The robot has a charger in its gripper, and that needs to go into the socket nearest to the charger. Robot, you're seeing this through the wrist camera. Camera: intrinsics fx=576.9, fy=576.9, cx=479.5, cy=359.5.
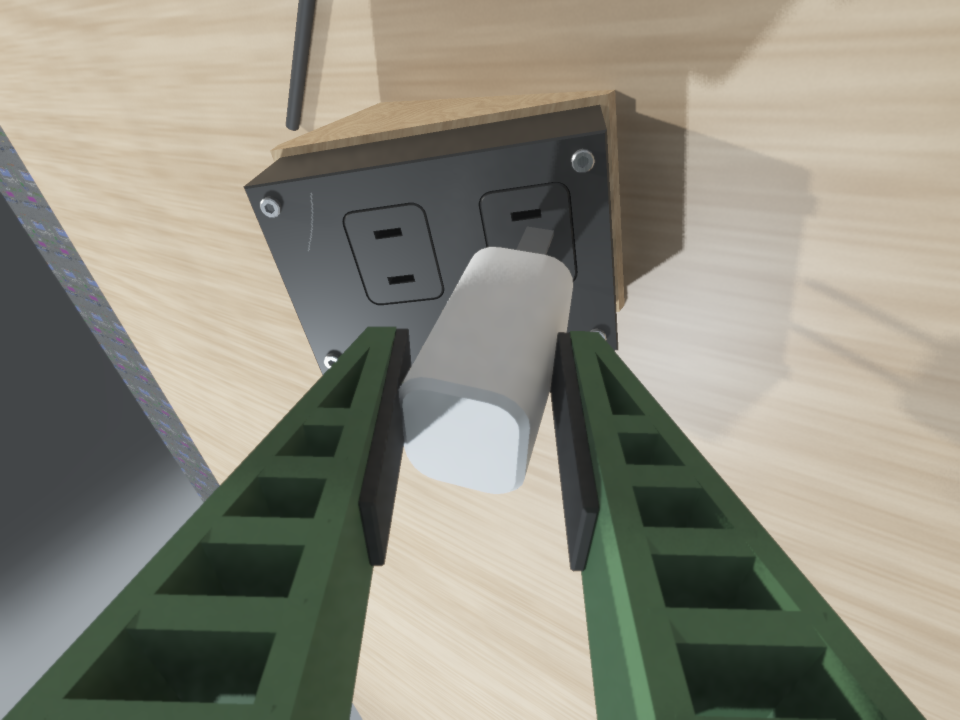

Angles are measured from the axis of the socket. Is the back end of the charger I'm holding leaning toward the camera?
No.

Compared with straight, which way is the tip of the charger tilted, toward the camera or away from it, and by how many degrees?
Toward the camera, 7°

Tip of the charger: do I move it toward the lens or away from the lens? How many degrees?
Away from the lens, 7°

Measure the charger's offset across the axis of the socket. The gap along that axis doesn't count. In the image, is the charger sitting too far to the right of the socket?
Yes

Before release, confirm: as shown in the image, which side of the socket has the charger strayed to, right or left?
Right

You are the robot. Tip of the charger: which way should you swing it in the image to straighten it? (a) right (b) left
b

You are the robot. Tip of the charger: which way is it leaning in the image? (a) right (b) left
a

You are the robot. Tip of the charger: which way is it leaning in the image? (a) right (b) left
a

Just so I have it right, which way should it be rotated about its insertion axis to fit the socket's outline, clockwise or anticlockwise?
Anticlockwise

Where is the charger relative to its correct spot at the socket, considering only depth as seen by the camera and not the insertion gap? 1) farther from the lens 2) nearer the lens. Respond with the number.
1
